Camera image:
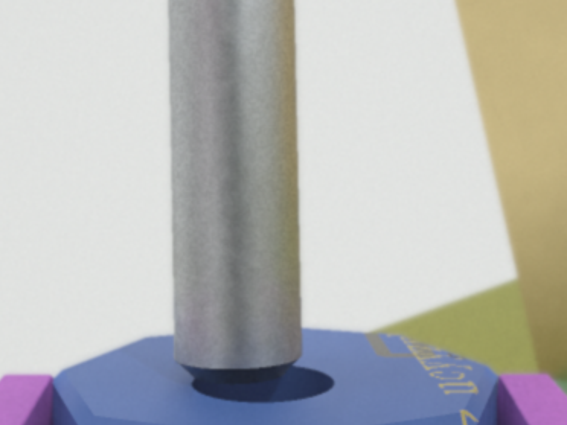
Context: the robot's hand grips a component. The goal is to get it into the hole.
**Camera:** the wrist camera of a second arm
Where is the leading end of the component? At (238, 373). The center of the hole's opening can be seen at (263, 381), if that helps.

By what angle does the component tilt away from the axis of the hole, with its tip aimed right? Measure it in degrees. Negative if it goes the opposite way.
1

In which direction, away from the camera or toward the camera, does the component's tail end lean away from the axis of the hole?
Away

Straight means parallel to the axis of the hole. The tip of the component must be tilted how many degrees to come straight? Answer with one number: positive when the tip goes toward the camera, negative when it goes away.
-2°

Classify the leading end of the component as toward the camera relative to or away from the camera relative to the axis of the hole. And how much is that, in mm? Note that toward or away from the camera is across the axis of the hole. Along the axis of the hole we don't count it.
Away, 2.1 mm

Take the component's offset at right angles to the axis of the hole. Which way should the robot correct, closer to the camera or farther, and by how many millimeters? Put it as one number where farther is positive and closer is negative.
-2.1 mm
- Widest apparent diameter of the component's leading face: 91 px
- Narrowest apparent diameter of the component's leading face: 20 px
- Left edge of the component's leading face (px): (193, 374)
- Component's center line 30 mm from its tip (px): (233, 98)
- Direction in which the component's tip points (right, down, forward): [0.02, 1.00, -0.02]
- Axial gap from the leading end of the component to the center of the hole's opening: 0.4 mm
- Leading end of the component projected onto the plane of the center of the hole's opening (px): (238, 376)
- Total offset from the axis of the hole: 3.3 mm
